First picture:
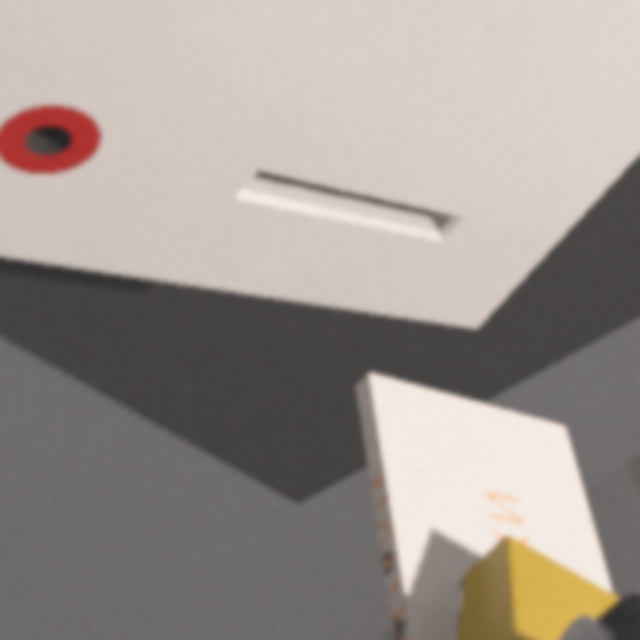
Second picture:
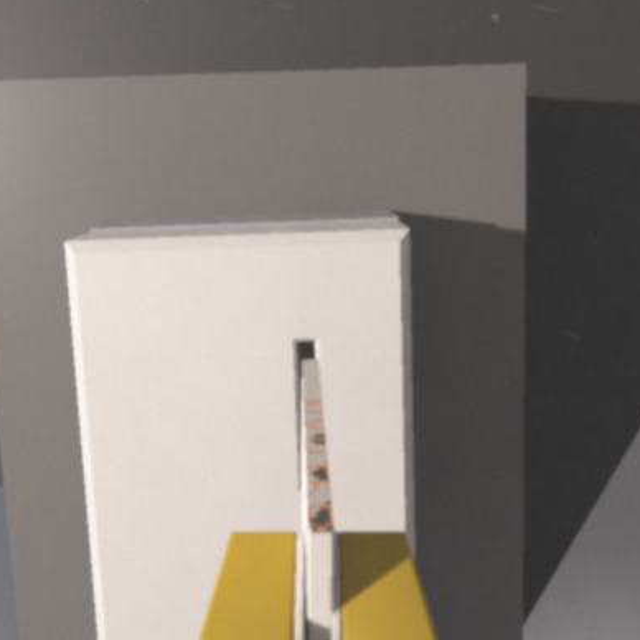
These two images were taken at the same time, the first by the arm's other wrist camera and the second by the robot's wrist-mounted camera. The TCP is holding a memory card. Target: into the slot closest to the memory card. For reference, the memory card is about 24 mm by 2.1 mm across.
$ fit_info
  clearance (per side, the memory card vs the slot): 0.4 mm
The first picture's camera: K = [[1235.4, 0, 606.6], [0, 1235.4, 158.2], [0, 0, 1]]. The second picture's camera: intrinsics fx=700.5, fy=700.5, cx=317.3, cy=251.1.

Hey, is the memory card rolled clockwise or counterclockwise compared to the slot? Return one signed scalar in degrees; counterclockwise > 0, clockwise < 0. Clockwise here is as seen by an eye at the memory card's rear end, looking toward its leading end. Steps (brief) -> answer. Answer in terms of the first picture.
Across its leading end, its midline runs from (362, 378) to (557, 430)
Matched to the slot, that would run from (360, 380) to (560, 428)
So it's rolled about 2° clockwise
So: -2

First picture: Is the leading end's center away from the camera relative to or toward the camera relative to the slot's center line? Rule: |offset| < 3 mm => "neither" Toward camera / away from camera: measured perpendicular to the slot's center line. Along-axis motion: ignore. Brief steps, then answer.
The first picture: leading end at (466, 405), slot at (356, 208)
The second picture: leading end at (310, 445), slot at (308, 415)
Let g be the gap along the axis, d the offset away from the first picture's camera, and s the offset to the right in the first picture
s ≈ 3.7 mm
In the first picture it looks 21.7 mm out along the axis: 0.78 g + 0.63 d - 0.01 s = 21.7
In the second picture it looks 3.7 mm out along the axis: 0.36 g - 0.68 d - 0.64 s = 3.7
Solving: g = 24.6 mm, d = 4.1 mm
So: away

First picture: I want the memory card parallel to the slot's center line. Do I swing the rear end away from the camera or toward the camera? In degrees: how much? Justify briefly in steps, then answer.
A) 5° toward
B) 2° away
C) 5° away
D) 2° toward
If it were straight, the memory card would be seen about 61° from end-on
It's seen about 56° from end-on
Its rear end leans 61 - 56 = 5° toward the camera, so its leading end points away from the camera
So: C

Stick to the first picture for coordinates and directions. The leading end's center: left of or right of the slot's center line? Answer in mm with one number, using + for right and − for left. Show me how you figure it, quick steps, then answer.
Leading end at (466, 405), slot at (356, 208)
Gap along the axis ≈ 24.7 mm
Pushed straight in, it lands at (397, 218)
Its miss has a component of 34.8 px right
Scale that way ≈ 9.45 px/mm
Offset = 34.8 / 9.45 = 3.7 mm
So: 3.7
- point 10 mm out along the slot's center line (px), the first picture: (381, 280)
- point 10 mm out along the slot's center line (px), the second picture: (309, 440)
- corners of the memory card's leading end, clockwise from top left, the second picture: (301, 359), (318, 359), (318, 525), (302, 526)
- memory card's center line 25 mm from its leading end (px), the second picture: (317, 590)
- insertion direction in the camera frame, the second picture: [-0.02, -0.13, 0.99]
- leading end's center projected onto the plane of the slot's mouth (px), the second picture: (308, 383)
